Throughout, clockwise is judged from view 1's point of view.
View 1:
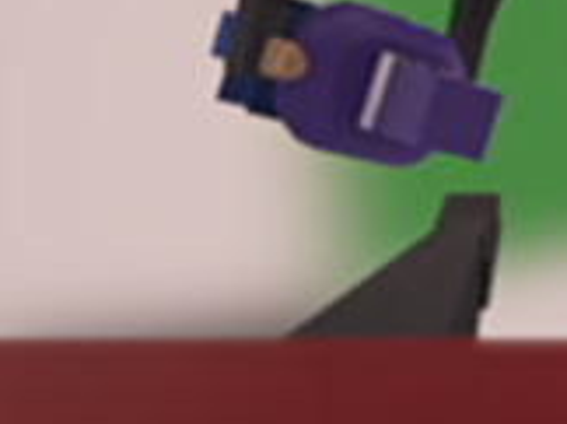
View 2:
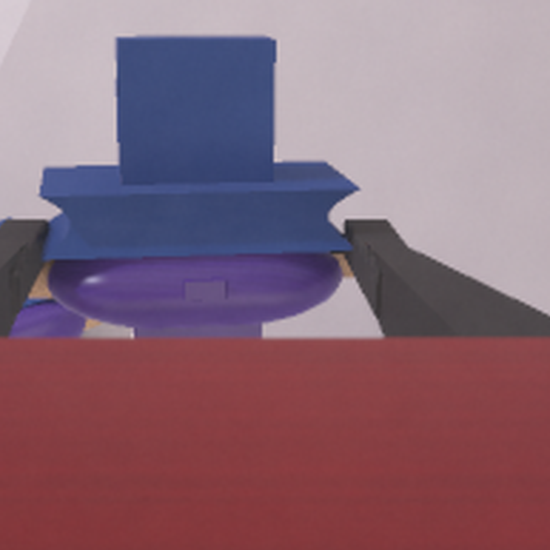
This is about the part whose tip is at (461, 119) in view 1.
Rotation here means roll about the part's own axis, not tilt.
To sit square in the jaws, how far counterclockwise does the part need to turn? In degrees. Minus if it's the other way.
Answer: 6.5
